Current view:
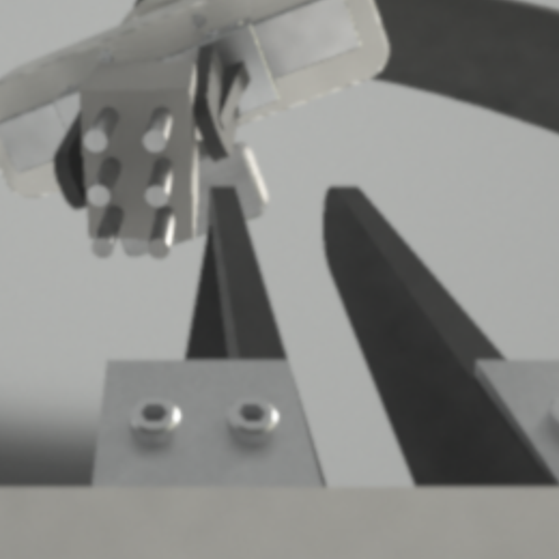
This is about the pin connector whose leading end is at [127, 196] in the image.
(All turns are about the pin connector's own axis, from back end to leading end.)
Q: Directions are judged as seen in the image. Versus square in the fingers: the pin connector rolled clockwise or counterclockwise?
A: clockwise
